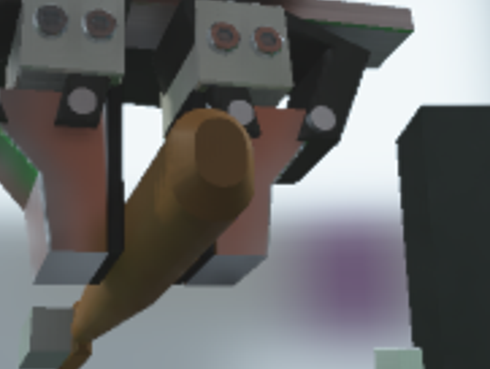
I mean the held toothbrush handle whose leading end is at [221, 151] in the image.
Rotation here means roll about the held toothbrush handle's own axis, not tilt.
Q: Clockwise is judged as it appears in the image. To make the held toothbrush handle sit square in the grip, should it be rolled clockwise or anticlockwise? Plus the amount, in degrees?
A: 2.0° anticlockwise
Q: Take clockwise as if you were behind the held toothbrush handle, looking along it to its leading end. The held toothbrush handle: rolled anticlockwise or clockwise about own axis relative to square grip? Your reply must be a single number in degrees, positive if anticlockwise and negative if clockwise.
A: 2.0
